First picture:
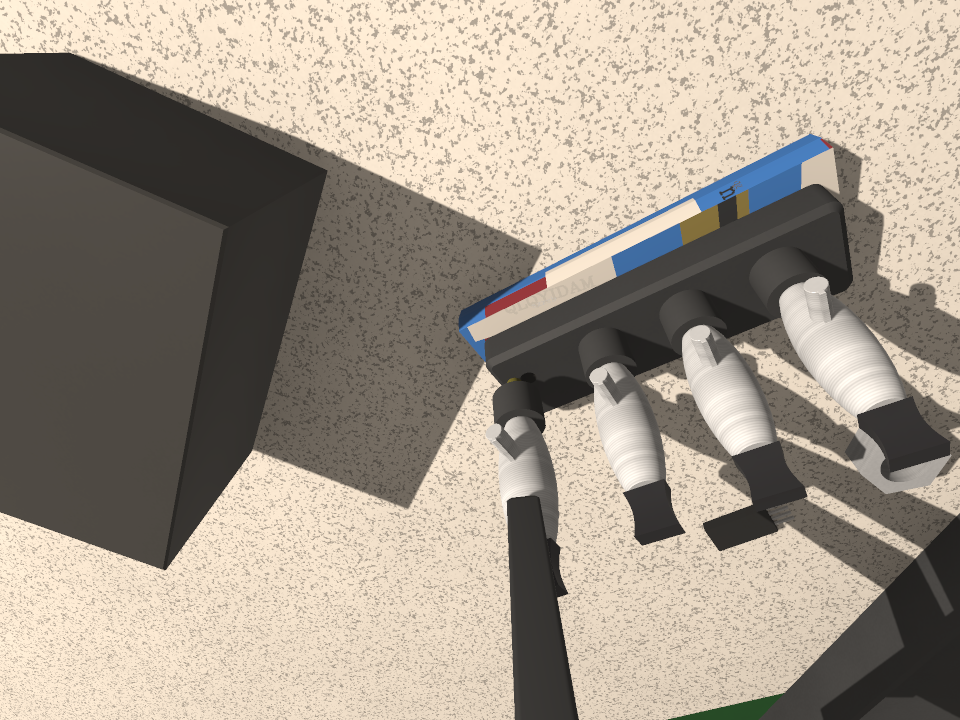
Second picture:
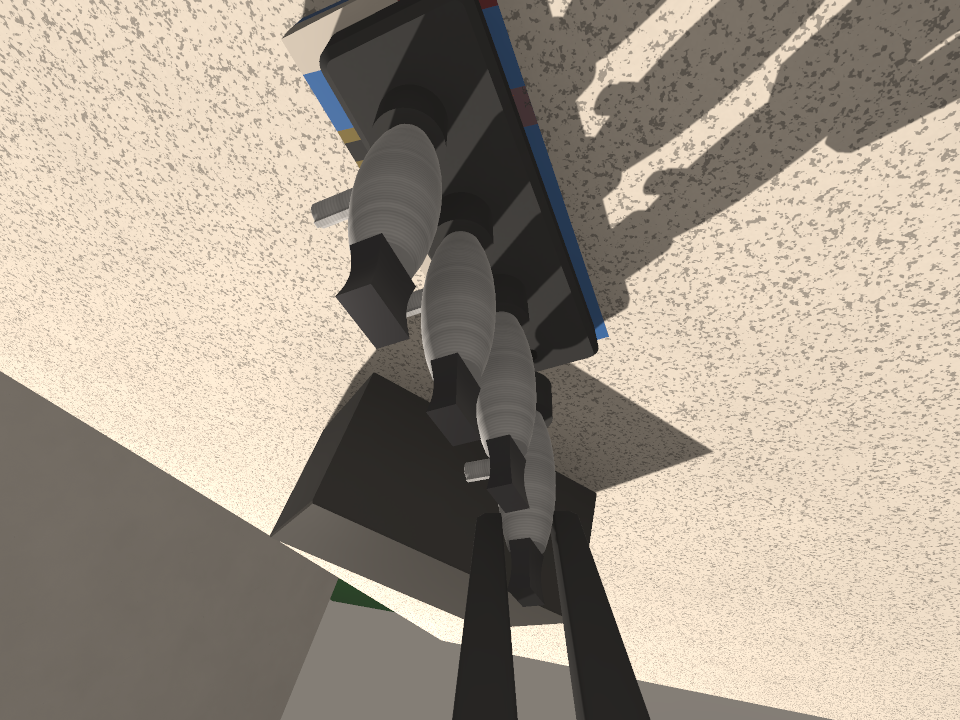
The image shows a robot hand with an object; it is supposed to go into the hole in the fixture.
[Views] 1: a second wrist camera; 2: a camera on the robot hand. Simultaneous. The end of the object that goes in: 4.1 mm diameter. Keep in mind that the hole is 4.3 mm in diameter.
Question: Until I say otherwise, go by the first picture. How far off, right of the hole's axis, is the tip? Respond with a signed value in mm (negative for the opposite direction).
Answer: -3.8
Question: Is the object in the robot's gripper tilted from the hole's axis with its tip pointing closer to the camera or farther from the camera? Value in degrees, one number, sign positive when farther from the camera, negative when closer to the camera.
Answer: 4
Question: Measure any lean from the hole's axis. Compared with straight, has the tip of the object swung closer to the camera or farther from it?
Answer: farther
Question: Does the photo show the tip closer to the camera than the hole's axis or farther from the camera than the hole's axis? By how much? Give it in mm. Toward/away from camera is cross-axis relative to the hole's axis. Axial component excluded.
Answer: closer, 0.6 mm
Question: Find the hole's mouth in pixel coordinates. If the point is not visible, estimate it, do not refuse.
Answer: (528, 378)
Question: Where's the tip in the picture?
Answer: (514, 383)
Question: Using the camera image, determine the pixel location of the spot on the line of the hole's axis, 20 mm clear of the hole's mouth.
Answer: (537, 438)
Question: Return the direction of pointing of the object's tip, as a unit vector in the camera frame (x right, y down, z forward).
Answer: [-0.04, -0.65, 0.76]
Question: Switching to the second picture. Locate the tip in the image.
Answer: (526, 370)
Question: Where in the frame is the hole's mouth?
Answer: (529, 355)
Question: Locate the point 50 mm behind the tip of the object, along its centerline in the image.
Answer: (526, 560)
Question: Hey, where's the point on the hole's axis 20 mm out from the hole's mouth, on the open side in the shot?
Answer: (535, 418)
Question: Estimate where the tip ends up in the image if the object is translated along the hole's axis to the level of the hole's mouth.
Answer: (526, 365)
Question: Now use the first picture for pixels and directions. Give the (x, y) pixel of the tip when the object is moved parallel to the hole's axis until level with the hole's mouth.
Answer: (513, 378)
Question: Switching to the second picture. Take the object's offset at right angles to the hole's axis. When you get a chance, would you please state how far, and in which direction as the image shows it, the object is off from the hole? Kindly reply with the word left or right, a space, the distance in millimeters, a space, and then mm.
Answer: left 1.1 mm
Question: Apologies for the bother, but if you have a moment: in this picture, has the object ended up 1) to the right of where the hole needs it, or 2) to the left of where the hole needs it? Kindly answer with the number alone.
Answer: 2
